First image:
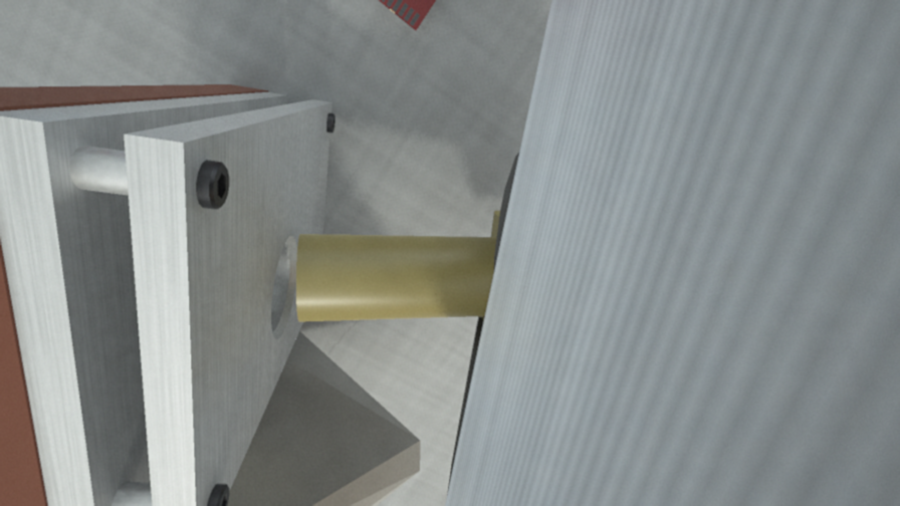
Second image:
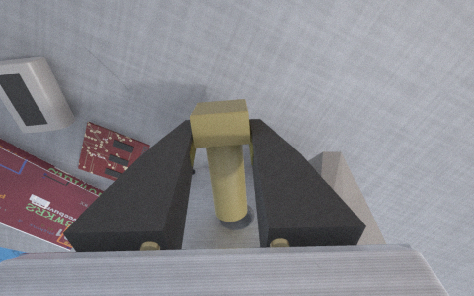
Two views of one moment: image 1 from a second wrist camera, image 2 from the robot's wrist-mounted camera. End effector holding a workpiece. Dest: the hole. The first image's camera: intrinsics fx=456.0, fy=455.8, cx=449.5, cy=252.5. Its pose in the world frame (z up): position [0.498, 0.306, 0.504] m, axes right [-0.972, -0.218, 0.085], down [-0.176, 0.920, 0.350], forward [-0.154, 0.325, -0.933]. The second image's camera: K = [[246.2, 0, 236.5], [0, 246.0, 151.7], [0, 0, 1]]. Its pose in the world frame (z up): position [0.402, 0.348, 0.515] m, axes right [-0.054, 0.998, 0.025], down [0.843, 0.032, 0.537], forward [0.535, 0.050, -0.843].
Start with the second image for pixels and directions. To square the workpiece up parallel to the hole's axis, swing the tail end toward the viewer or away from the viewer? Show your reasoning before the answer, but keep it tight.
If it were straight, the workpiece would be seen about 44° from end-on
It's seen about 52° from end-on
Its tail end leans 52 - 44 = 8° away from the viewer, so its tip points toward the viewer
=> toward

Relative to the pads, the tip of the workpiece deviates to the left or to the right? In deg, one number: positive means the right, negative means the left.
4

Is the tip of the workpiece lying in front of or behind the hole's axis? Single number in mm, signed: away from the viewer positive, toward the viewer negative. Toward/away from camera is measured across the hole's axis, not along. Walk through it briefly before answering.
The second image: tip at [231, 211], hole at [235, 214]
The first image: tip at [299, 277], hole at [285, 287]
Let g be the gap along the axis, d the offset away from the second image's camera, and s the offset to the right in the second image
s ≈ -2.6 mm
In the second image it looks 2.4 mm out along the axis: 0.68 g + 0.73 d + 0.01 s = 2.4
In the first image it looks 2.8 mm out along the axis: 0.98 g + 0.18 d + 0.09 s = 2.8
Solving: g = 3.0 mm, d = 0.5 mm
=> 0.5

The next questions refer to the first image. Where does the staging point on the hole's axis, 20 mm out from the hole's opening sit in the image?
[373, 296]

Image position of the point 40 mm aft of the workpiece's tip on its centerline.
[467, 276]

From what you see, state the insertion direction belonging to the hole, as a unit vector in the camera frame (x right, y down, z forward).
[-0.98, -0.12, -0.13]

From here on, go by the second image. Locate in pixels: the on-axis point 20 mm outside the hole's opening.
[235, 190]

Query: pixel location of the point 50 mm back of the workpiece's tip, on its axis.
[223, 136]

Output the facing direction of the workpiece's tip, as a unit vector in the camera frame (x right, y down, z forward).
[0.08, 0.91, 0.41]

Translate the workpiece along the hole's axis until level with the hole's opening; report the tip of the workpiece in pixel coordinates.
[231, 214]

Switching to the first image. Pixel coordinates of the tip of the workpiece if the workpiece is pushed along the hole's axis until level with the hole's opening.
[286, 276]
